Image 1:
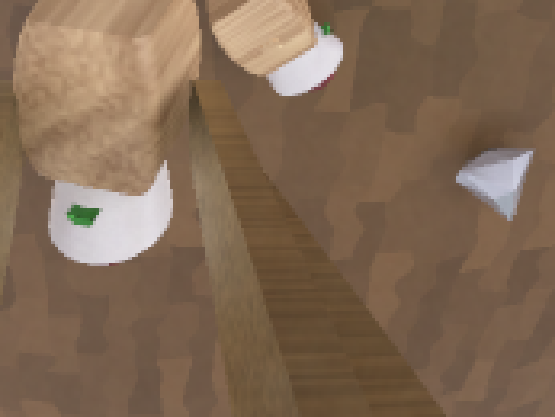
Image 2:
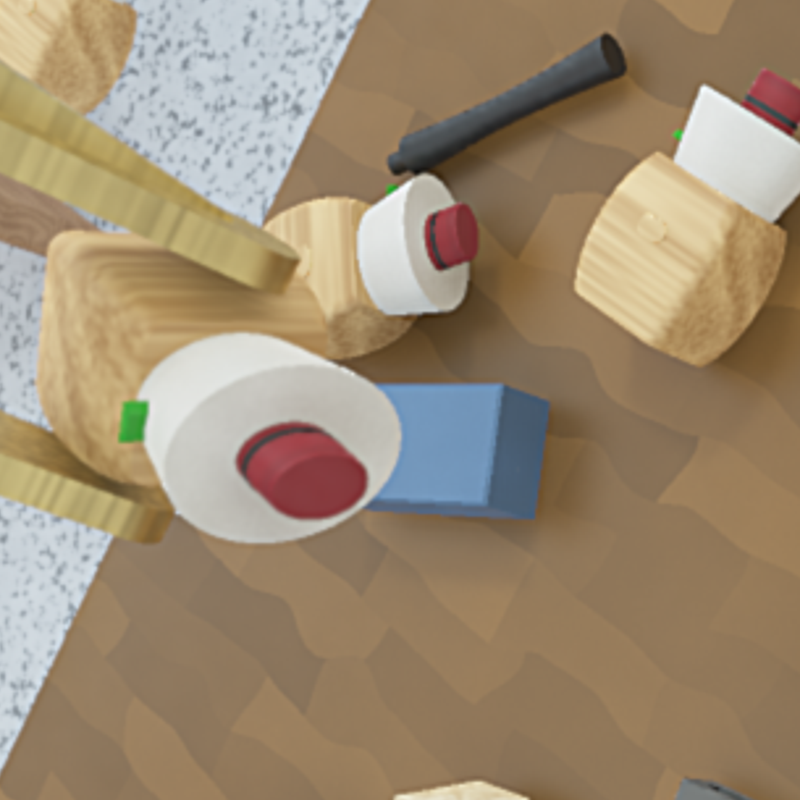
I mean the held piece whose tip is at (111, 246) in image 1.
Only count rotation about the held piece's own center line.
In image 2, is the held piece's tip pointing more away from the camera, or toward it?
Toward

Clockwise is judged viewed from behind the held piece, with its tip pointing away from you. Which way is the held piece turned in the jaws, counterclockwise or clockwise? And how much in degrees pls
Clockwise, 20°

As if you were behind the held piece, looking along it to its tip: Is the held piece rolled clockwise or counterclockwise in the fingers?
Clockwise
